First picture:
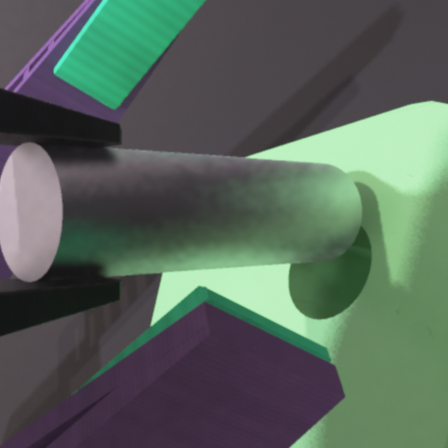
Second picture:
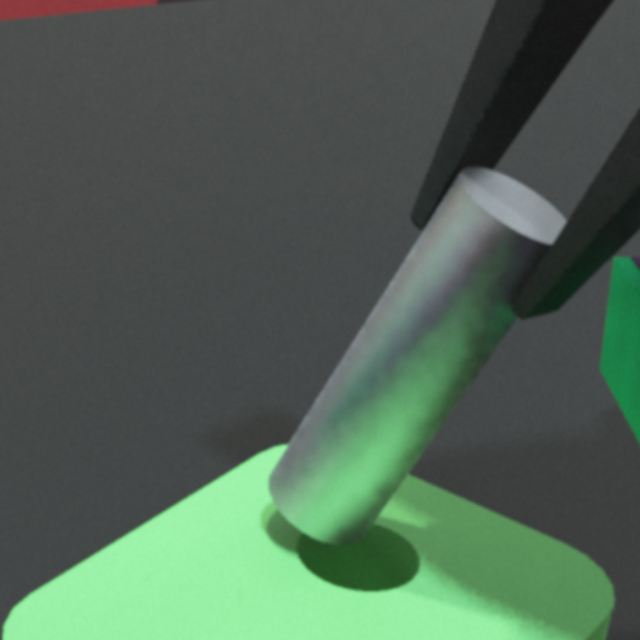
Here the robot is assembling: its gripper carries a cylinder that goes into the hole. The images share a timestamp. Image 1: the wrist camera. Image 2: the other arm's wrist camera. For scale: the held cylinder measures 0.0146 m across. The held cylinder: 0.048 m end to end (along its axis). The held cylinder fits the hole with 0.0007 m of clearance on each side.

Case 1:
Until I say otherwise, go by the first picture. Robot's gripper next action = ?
Swing the cylinder's rear end 16 deg toward the top of the picture and 15 deg away from the viewer, pivoting on its tip. Move the cylinder 6.9 mm toward the bottom of the picture and 2.3 mm toward the viewer. Then slide it straight in.
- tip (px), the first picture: [317, 212]
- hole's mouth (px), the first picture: [327, 267]
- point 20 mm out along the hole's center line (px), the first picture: [222, 222]
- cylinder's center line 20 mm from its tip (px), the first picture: [220, 212]
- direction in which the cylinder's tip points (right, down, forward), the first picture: [0.82, 0.00, 0.57]
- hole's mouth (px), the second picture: [358, 554]
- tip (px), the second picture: [317, 502]
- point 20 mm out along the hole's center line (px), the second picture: [378, 418]
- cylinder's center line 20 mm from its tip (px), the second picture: [393, 390]
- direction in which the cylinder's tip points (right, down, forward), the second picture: [-0.42, 0.76, 0.49]
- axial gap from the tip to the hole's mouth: 4.1 mm
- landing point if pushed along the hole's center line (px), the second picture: [314, 529]
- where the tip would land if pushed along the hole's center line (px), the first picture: [337, 221]
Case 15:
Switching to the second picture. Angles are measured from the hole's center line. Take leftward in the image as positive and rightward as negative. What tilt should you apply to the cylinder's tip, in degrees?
-22°
